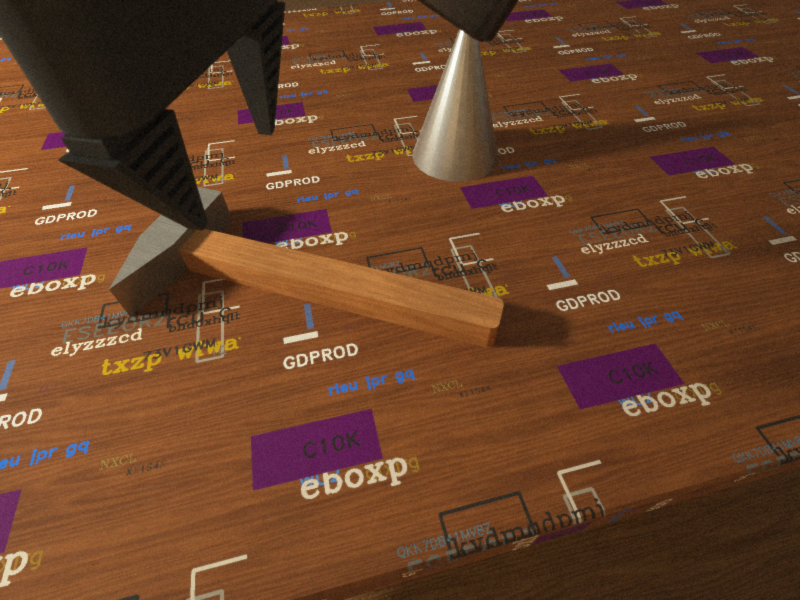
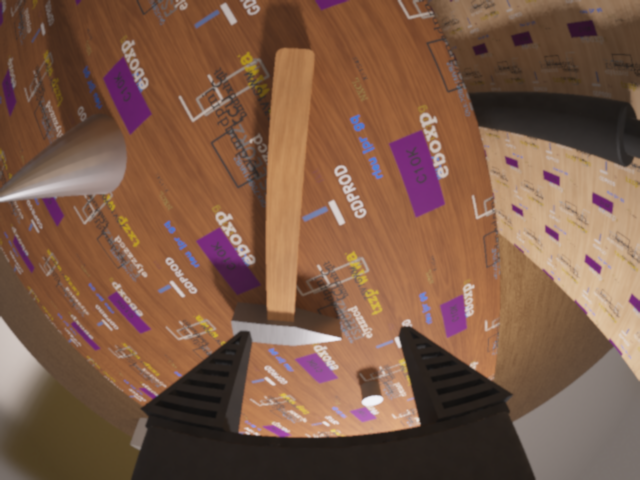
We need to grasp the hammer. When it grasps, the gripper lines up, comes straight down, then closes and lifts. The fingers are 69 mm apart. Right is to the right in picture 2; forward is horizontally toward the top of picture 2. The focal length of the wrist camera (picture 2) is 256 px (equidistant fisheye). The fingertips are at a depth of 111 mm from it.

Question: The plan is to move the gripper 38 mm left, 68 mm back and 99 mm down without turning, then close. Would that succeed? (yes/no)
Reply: yes

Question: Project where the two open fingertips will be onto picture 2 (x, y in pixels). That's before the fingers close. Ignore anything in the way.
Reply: (242, 303) and (316, 304)

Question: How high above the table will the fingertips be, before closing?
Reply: 11 mm

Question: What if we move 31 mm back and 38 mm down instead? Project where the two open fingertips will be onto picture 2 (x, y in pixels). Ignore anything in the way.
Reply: (269, 324) and (375, 322)

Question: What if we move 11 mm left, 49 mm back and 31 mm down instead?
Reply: (256, 348) and (358, 347)
